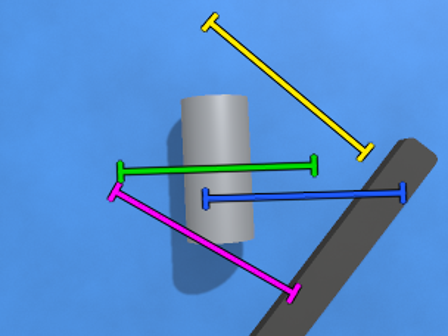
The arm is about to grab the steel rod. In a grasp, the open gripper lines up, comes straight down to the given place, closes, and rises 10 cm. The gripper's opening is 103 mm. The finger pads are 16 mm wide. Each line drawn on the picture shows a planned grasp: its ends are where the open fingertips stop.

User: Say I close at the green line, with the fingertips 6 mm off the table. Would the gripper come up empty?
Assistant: No.
